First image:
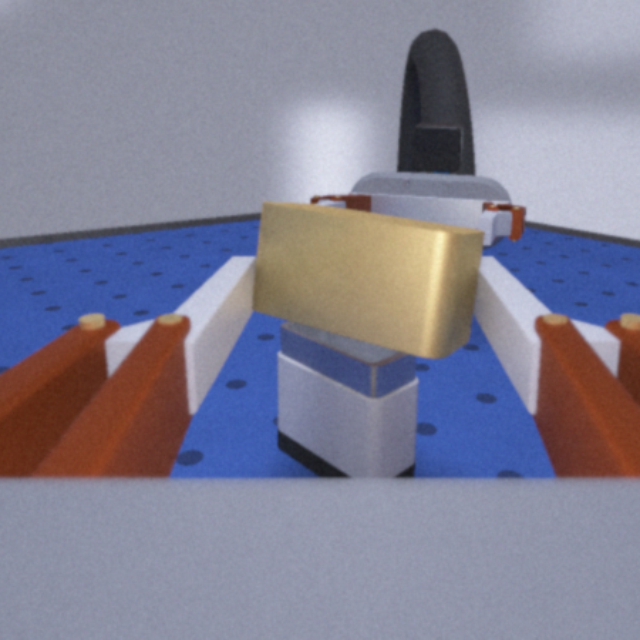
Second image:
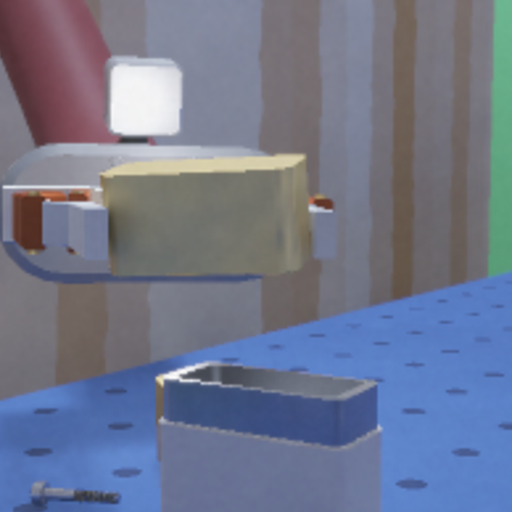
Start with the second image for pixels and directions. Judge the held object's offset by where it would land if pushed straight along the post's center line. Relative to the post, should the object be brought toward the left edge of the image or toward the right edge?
It should be brought toward the right edge.
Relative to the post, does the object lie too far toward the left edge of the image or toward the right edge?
It lies too far toward the left edge.
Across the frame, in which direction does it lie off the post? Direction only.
left
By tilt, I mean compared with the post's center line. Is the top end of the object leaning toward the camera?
Yes
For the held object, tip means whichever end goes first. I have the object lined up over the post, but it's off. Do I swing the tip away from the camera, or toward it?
Toward the camera.
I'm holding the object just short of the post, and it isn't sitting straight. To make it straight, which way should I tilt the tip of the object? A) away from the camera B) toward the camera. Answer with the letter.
B
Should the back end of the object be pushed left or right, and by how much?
Right, 4°
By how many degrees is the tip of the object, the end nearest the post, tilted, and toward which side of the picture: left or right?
4° to the right
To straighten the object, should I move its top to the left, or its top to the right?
Top to the right
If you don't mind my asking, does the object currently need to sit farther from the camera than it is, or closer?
closer
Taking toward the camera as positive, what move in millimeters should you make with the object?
51.2 mm
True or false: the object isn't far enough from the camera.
False
